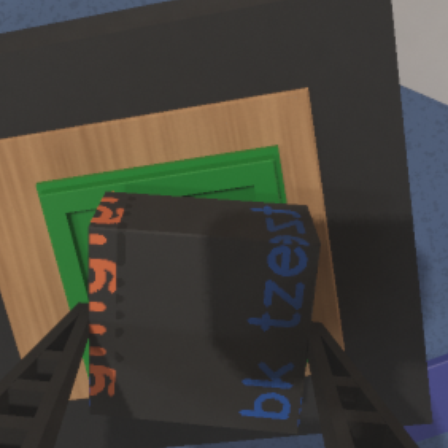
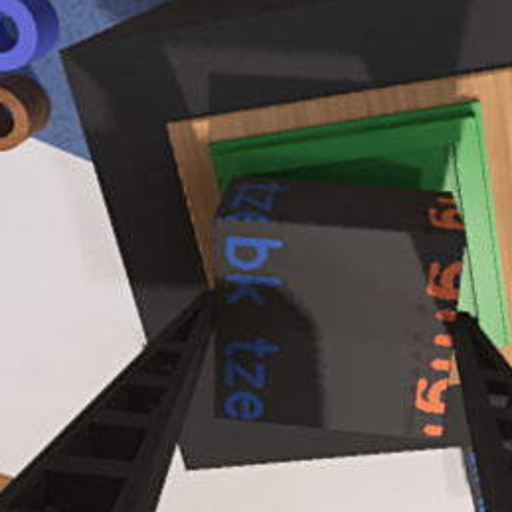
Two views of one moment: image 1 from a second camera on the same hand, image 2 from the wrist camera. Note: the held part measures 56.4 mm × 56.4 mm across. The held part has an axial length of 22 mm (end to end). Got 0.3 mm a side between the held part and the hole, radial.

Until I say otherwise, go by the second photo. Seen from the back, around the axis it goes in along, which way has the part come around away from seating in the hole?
Clockwise

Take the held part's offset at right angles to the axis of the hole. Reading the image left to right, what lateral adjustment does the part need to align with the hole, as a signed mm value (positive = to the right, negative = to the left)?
+8 mm

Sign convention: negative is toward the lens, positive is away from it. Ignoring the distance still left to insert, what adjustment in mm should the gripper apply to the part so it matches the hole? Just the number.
-4

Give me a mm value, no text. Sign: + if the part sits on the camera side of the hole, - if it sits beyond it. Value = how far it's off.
-4

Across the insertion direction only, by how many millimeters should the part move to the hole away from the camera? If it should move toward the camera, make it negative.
-4 mm
